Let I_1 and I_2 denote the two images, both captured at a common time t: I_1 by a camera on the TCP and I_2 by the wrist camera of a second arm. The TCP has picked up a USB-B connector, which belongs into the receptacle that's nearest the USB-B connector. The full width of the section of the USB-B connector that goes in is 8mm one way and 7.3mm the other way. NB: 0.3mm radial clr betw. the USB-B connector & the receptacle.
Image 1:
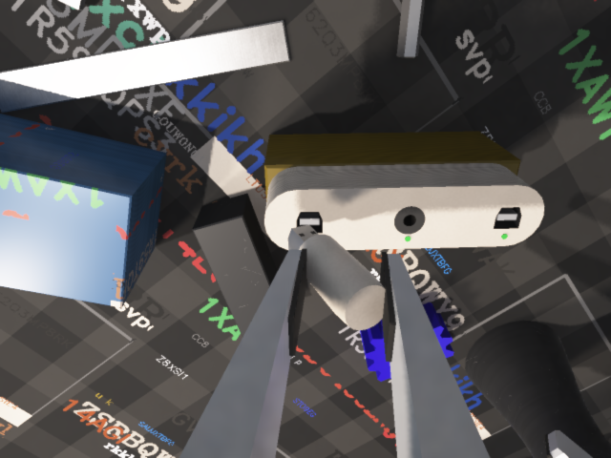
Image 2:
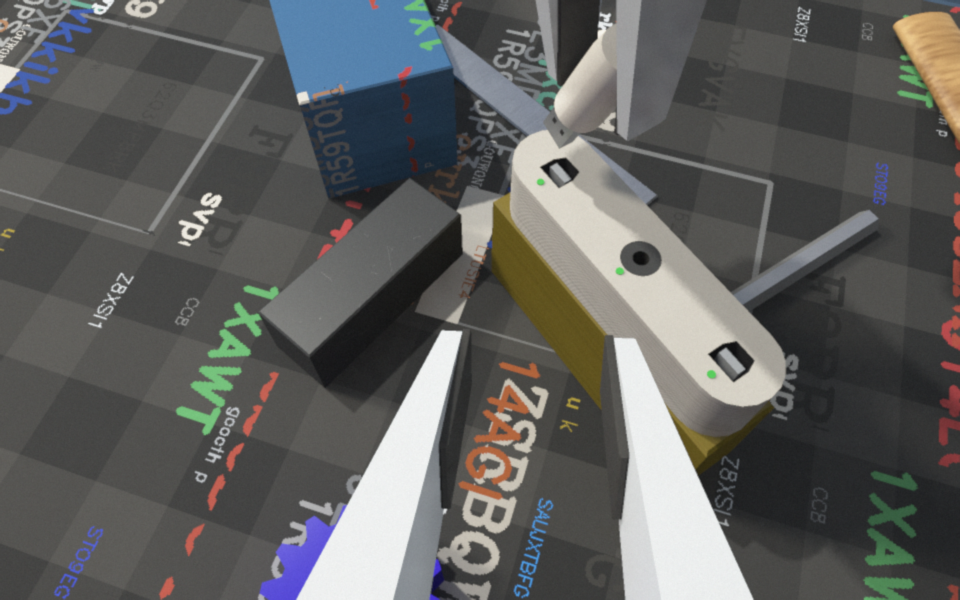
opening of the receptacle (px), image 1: (309, 222)
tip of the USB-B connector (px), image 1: (300, 237)
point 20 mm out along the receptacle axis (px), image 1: (312, 254)
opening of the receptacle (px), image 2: (561, 171)
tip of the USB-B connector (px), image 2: (562, 130)
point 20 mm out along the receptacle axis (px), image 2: (568, 118)
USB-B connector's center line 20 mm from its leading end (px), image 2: (592, 93)
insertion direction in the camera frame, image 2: [0.00, 0.48, 0.88]
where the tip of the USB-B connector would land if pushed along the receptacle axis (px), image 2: (557, 160)
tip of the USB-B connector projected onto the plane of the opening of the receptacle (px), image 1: (299, 219)

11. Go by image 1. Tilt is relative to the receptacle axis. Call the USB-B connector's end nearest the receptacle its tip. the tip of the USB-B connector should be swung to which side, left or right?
right

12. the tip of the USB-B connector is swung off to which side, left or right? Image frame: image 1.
left

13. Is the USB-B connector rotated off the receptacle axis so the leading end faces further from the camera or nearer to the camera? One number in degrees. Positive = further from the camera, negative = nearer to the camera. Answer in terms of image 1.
1

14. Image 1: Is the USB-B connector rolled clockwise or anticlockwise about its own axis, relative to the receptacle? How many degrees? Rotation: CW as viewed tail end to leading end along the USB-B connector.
0°

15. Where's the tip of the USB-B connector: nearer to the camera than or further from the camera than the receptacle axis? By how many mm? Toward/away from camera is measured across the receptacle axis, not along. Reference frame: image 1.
1 mm nearer

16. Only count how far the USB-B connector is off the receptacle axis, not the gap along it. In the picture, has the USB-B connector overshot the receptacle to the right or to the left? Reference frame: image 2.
It has overshot to the left.

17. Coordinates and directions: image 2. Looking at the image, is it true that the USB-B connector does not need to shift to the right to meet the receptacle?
No

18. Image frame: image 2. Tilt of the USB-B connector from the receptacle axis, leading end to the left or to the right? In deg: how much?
16° left

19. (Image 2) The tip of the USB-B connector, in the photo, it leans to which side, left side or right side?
left
